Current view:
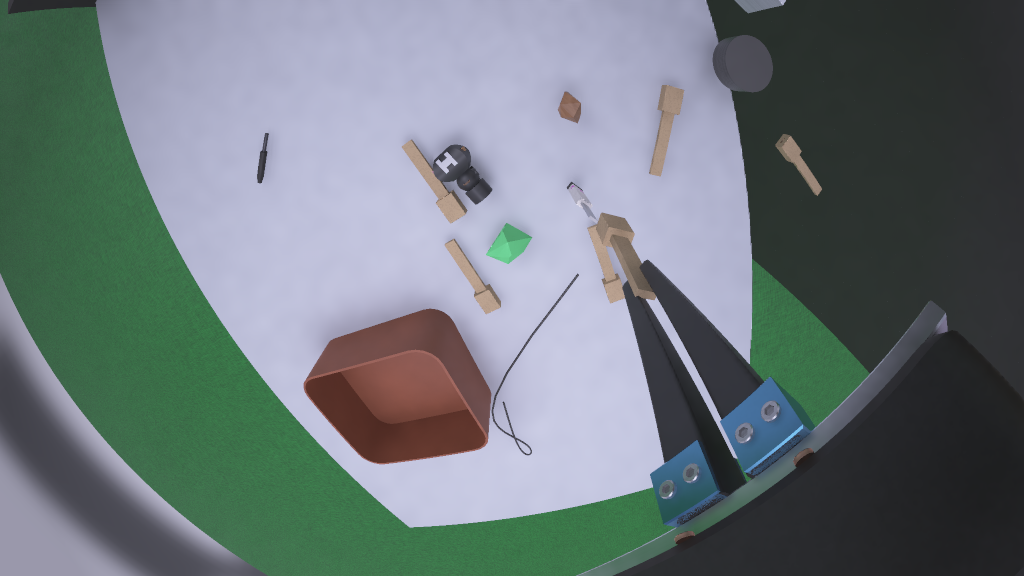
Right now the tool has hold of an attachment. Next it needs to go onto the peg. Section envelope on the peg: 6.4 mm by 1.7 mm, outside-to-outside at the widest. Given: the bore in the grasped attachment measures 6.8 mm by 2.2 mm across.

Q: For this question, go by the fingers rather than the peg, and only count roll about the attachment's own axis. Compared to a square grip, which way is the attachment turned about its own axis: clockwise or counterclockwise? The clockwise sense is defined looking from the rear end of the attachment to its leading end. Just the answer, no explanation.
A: counterclockwise
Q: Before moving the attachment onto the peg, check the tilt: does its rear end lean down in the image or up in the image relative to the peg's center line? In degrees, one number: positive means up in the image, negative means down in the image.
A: -5
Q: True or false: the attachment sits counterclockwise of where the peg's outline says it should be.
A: True.
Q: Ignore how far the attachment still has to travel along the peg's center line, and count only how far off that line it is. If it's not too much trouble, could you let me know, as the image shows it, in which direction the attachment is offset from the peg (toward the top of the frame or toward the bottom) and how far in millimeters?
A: Toward the top of the frame, 1 mm
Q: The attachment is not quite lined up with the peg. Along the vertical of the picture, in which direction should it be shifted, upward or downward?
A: Downward
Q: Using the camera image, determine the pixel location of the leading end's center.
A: (610, 223)
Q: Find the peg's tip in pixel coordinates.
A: (593, 219)
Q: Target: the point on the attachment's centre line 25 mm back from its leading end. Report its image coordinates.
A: (620, 241)
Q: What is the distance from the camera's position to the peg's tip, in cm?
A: 24.0 cm
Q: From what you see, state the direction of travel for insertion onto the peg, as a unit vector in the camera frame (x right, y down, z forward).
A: [0.01, -0.49, 0.87]
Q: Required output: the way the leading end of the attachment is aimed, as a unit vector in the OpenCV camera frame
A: [0.01, -0.56, 0.83]
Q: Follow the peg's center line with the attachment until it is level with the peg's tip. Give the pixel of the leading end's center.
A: (606, 218)
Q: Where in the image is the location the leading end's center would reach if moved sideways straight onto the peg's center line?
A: (596, 225)
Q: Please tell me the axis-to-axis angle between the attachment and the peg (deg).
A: 5
